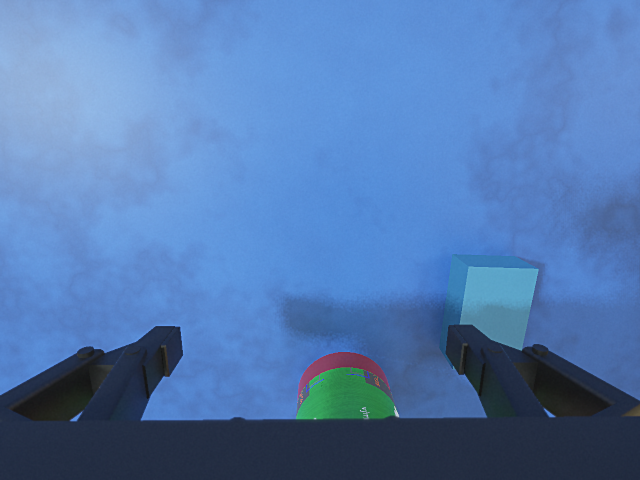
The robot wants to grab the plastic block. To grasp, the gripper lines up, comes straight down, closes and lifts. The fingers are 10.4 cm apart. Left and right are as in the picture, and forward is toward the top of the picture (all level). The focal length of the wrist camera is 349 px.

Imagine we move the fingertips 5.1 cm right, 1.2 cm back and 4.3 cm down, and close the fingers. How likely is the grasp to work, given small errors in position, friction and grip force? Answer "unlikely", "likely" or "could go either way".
unlikely

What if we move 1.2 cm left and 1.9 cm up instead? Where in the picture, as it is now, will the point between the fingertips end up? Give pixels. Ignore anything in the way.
[279, 370]

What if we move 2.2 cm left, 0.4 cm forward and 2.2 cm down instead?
[265, 306]

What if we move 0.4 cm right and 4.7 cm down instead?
[323, 292]

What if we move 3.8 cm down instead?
[315, 299]

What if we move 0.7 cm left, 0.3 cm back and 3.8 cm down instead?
[301, 304]

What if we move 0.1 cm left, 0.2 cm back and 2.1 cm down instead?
[313, 318]

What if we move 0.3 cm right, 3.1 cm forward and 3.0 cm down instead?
[320, 243]

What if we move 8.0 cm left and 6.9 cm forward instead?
[78, 159]
